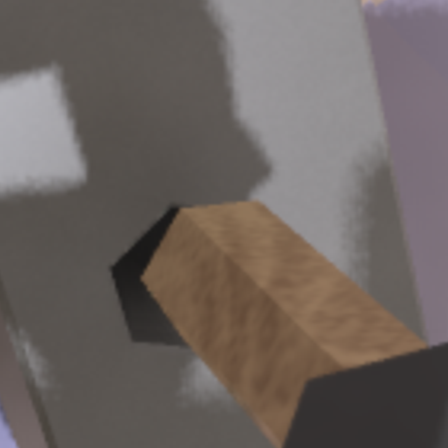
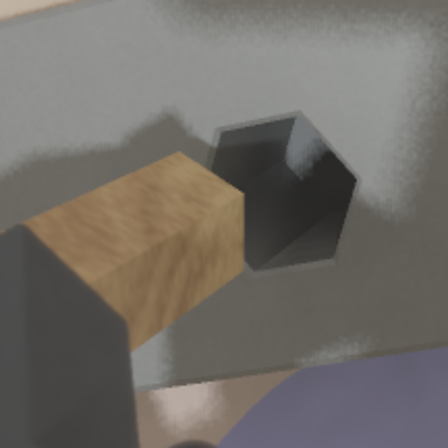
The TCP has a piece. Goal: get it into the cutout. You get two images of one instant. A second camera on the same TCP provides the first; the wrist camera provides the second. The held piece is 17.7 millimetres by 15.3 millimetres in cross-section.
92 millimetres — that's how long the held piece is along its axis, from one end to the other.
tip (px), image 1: (220, 268)
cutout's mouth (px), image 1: (193, 281)
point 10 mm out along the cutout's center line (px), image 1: (221, 312)
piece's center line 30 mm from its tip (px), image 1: (322, 371)
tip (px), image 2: (180, 227)
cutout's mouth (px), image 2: (275, 195)
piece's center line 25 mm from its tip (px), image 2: (93, 277)
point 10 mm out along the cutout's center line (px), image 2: (252, 210)
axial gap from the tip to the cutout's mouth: 14.1 mm
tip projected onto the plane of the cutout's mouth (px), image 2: (217, 205)
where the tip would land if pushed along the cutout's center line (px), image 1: (180, 226)
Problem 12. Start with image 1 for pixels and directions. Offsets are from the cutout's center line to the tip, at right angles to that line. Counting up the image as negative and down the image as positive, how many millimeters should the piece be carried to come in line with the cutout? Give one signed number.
+7.5 mm
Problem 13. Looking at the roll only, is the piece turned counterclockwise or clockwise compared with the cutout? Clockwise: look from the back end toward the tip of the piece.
counterclockwise
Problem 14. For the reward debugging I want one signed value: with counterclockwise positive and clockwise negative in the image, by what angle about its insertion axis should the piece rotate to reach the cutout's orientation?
-16°
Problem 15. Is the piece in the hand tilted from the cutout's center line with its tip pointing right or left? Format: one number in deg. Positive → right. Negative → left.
0
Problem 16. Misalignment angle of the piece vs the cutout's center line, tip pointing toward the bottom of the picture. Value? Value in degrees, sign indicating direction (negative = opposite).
+1
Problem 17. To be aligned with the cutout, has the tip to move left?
no
